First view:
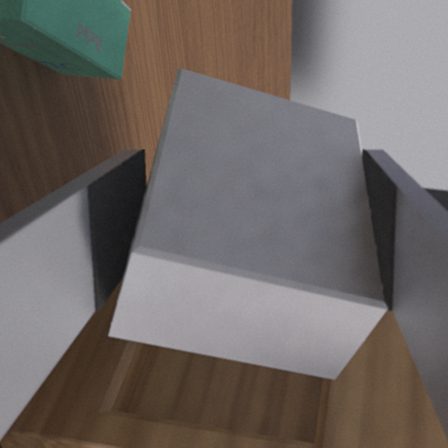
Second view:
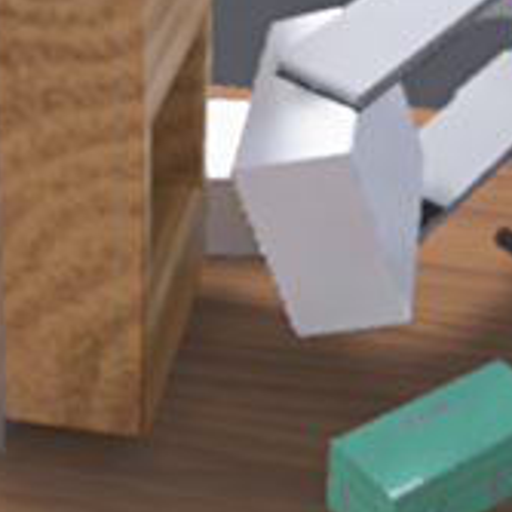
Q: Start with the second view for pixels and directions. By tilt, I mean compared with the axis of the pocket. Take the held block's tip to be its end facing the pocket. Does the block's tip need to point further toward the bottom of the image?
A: No

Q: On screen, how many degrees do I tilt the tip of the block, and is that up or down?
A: 15°, up

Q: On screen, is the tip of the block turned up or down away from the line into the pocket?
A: down

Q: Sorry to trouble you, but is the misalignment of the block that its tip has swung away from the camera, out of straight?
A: Yes

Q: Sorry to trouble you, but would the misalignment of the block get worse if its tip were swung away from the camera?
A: Yes

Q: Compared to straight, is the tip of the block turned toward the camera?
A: No
